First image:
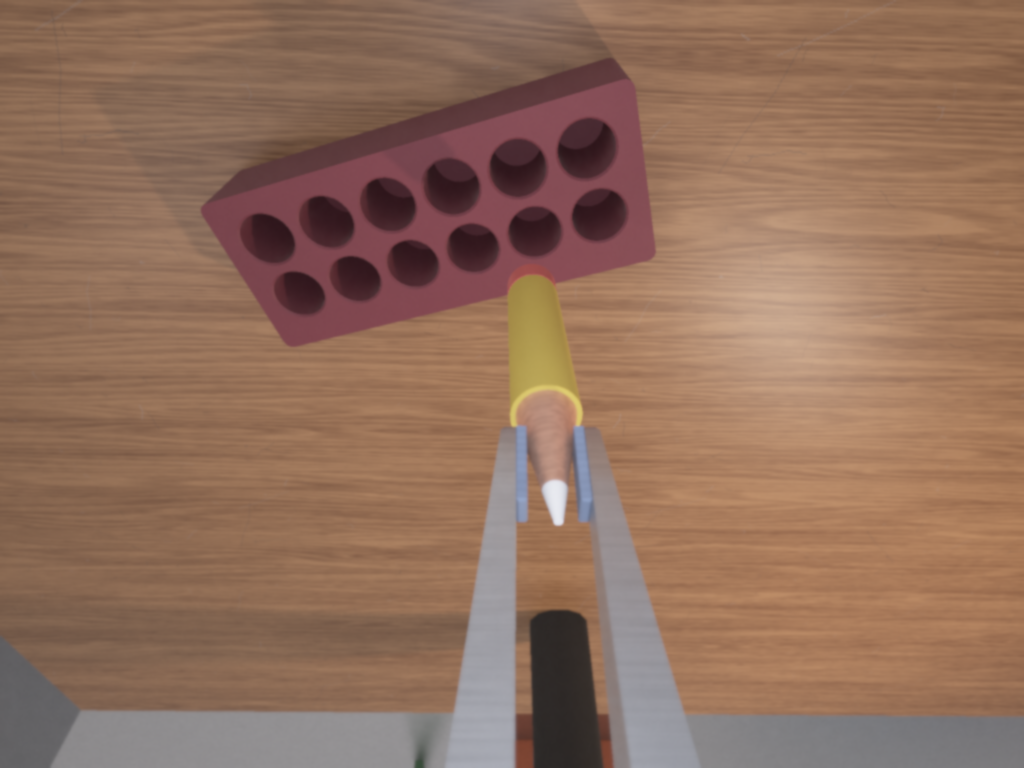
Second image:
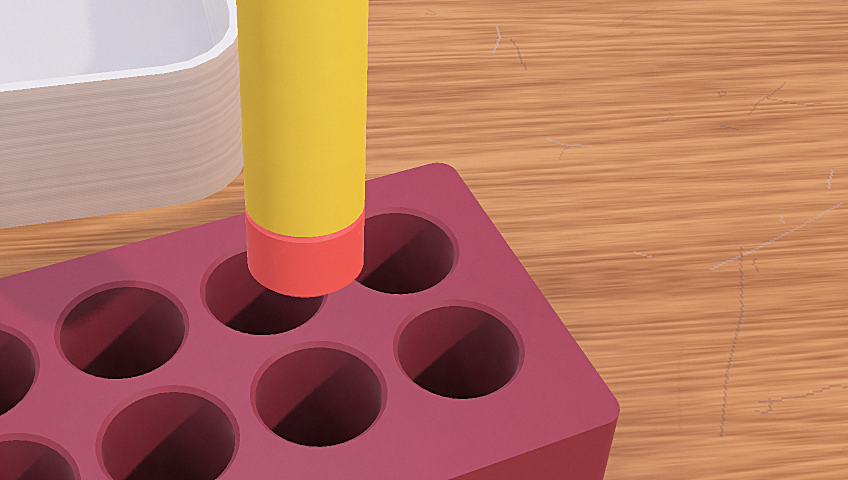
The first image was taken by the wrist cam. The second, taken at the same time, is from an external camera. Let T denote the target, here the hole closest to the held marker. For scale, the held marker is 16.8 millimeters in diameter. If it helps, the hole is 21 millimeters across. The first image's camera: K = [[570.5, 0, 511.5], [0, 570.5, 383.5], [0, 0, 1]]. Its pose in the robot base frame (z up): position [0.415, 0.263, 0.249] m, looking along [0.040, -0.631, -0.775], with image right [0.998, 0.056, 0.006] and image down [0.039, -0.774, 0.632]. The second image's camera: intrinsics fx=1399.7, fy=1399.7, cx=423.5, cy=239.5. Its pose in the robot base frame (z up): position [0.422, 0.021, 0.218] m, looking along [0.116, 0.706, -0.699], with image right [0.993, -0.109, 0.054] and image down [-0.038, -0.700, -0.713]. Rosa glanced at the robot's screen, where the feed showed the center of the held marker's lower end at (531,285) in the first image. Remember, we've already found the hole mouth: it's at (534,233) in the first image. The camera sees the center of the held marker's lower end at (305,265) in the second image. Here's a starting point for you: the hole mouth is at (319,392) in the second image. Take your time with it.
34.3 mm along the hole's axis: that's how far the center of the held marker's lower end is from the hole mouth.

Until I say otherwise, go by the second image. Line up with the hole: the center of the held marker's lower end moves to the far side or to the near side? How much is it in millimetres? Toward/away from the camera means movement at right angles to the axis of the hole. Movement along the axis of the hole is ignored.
far side, 4.3 mm
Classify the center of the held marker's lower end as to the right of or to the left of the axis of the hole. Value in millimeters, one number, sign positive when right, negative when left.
-2.0
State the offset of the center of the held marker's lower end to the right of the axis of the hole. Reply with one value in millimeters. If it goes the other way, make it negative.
-2.0
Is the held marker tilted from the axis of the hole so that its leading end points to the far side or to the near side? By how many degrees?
near side, 7.6°
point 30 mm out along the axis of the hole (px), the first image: (537,269)
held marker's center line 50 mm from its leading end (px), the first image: (539,354)
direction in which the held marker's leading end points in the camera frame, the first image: [-0.02, -0.52, 0.85]
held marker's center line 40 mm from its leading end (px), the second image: (302,18)
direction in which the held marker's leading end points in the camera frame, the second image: [-0.04, 0.80, 0.60]
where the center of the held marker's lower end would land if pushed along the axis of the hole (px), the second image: (306,413)
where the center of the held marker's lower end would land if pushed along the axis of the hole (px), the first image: (528,242)
